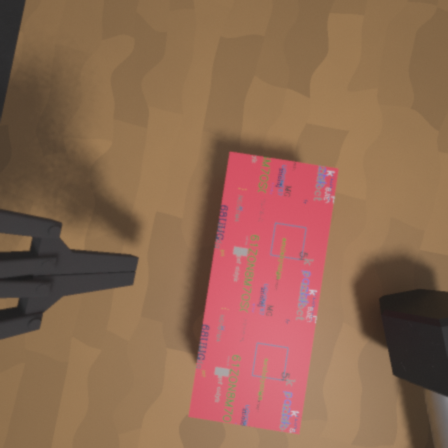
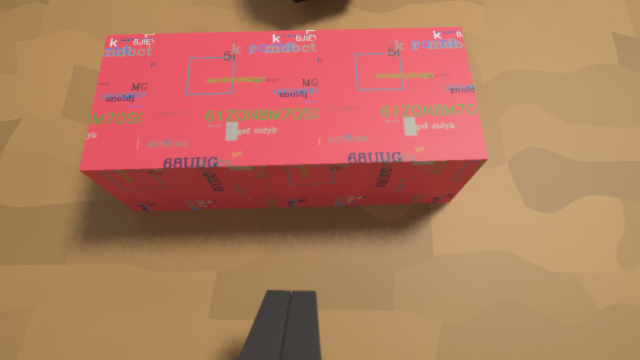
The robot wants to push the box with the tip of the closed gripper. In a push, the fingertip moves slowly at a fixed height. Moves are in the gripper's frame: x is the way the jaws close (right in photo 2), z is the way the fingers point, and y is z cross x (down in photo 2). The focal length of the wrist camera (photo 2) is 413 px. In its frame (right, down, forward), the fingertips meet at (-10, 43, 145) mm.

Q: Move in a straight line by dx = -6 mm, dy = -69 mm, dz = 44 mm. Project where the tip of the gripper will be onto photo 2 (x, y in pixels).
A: (285, 103)

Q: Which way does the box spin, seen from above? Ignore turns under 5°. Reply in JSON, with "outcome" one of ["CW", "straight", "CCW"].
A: {"outcome": "straight"}

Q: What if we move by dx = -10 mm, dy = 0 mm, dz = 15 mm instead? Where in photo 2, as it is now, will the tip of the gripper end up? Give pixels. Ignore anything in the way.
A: (267, 284)

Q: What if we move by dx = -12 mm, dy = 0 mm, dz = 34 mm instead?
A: (269, 265)
